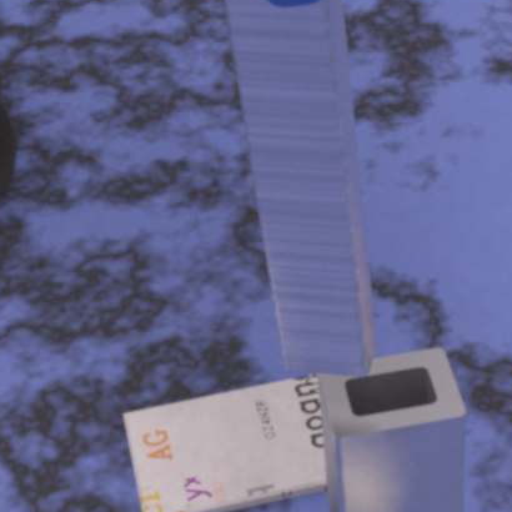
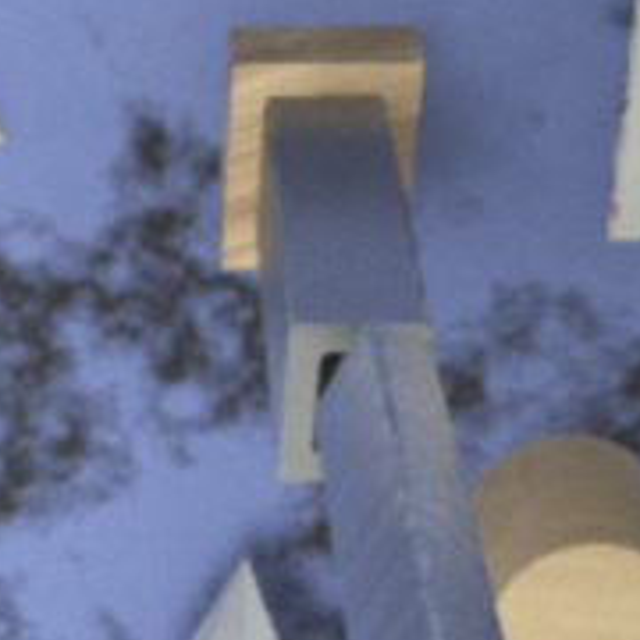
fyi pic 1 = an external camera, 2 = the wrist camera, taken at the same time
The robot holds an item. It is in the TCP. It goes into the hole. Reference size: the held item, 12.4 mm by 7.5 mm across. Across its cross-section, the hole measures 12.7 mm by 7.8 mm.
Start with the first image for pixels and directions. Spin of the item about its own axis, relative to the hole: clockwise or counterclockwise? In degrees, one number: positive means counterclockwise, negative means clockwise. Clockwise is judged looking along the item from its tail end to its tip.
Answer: -23.7

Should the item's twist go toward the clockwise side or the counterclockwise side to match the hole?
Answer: counterclockwise

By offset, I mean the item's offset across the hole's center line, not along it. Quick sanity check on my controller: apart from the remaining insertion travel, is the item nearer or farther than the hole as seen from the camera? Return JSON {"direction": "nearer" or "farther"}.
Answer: {"direction": "nearer"}

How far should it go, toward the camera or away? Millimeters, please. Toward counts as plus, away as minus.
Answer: -1 mm

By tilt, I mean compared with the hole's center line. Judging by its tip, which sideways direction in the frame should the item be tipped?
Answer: Left

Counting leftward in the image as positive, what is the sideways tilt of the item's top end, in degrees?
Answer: 2.5°

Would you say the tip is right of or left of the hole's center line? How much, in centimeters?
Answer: 0.8 cm left

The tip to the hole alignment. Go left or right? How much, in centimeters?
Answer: 0.8 cm right

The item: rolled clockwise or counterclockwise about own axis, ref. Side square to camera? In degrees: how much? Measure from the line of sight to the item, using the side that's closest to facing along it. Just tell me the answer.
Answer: 18.1 degrees clockwise

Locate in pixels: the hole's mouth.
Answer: (390, 391)

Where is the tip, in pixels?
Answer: (330, 355)

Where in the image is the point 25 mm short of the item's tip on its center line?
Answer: (312, 218)

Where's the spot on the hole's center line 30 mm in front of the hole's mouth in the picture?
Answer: (385, 234)

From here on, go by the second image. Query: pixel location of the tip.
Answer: (371, 381)

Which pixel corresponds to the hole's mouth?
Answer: (353, 404)

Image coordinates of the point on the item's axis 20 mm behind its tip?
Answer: (392, 487)

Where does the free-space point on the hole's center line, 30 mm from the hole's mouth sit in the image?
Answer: (377, 574)

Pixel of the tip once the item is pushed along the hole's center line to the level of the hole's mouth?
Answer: (364, 334)

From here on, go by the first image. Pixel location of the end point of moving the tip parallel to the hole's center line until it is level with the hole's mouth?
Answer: (333, 399)

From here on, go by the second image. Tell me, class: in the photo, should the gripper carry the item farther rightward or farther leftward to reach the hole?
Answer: It should carry it farther leftward.

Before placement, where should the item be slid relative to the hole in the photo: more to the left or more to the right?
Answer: It should be slid more to the left.
